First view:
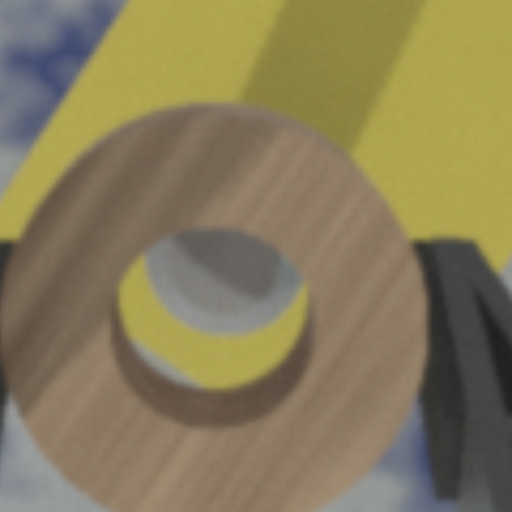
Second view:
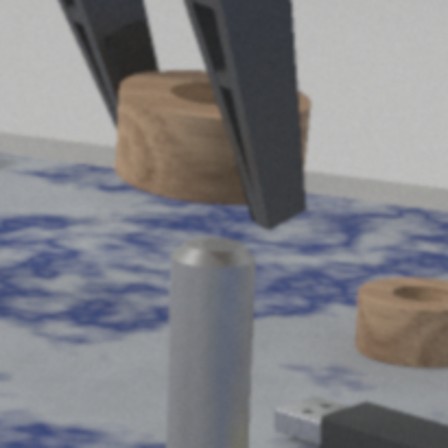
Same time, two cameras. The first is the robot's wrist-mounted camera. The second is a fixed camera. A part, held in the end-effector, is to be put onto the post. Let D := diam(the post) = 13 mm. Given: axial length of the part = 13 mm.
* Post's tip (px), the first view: [223, 258]
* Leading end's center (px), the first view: [213, 296]
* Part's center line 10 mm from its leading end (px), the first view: [213, 321]
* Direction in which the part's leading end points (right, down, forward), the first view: [0.00, -0.12, 0.99]
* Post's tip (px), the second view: [213, 244]
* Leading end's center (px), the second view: [209, 177]
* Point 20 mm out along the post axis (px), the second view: [218, 114]
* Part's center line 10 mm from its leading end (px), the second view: [214, 112]
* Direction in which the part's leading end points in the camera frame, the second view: [-0.11, 0.92, 0.37]
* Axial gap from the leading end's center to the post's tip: 11 mm
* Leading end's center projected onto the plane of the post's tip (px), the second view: [207, 245]
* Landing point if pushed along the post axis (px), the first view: [225, 275]

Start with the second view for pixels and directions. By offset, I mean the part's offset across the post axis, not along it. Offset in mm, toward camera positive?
1 mm

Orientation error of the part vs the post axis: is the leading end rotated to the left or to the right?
Left

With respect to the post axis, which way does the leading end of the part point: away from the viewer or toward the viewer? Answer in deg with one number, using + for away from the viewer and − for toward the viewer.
4

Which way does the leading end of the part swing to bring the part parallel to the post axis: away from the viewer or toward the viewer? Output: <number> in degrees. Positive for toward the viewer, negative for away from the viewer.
4

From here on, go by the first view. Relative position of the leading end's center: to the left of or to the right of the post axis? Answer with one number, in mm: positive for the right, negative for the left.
0
